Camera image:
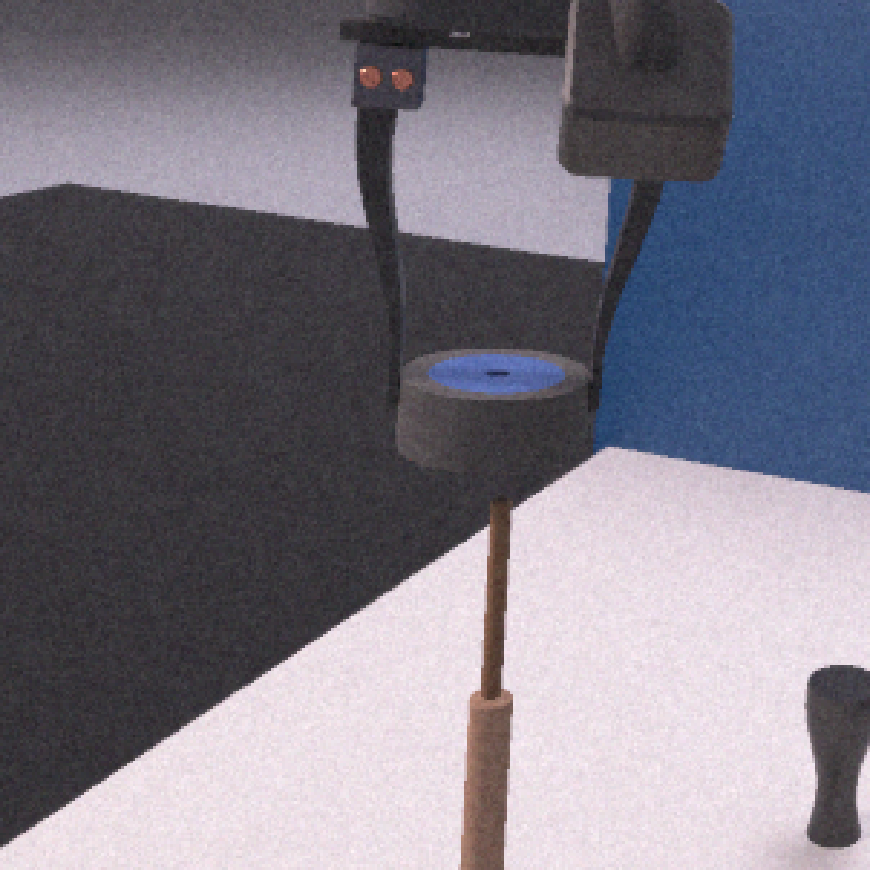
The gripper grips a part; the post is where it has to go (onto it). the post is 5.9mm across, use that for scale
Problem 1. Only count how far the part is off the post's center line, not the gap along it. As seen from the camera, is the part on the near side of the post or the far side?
far
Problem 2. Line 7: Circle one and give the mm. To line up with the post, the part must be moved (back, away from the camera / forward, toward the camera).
Forward, toward the camera, 8.0 mm
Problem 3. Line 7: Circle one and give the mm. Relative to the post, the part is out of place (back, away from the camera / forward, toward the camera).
Back, away from the camera, 8.0 mm
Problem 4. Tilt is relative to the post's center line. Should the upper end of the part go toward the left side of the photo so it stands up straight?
Yes
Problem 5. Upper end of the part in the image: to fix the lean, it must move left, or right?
left
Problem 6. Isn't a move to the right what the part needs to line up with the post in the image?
Yes
